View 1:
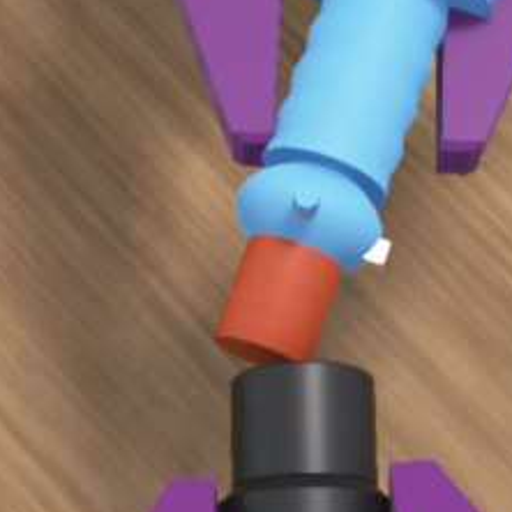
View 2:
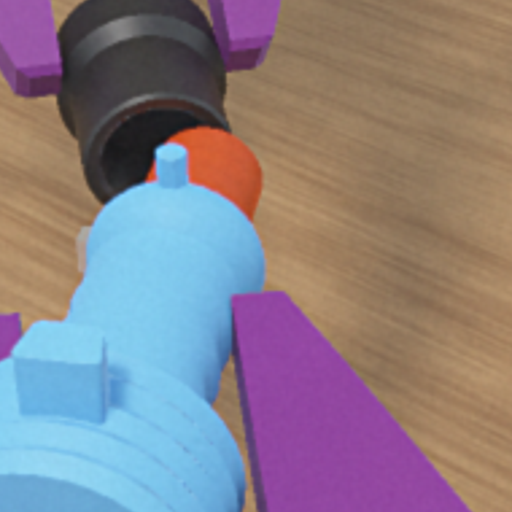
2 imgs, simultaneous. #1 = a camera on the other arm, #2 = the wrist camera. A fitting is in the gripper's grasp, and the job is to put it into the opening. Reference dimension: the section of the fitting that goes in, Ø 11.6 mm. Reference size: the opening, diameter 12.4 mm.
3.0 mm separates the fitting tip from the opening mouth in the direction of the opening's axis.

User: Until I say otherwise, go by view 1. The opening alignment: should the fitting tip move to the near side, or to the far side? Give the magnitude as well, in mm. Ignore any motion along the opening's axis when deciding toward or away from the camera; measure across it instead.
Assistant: 0.3 mm to the near side

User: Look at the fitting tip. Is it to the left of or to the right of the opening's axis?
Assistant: left

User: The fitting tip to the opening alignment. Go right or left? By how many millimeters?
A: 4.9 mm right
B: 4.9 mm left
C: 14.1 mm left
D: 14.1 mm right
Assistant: A

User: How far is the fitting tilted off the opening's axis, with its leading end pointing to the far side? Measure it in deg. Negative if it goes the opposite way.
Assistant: 3

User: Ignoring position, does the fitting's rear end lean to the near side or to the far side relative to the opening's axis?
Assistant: near side
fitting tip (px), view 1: (259, 355)
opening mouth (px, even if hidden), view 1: (302, 379)
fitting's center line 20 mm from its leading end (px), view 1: (316, 198)
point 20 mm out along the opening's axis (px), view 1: (298, 215)
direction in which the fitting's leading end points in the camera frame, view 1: [-0.34, 0.93, -0.17]
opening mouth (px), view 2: (159, 160)
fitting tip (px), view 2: (209, 173)
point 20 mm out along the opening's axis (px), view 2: (187, 273)
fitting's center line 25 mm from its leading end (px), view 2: (156, 311)
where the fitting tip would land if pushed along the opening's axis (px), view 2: (205, 157)
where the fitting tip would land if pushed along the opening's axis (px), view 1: (259, 381)

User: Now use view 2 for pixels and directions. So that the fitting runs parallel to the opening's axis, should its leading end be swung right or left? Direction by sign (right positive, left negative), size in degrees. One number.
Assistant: -20

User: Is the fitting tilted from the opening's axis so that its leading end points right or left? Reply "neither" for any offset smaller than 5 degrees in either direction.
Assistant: right
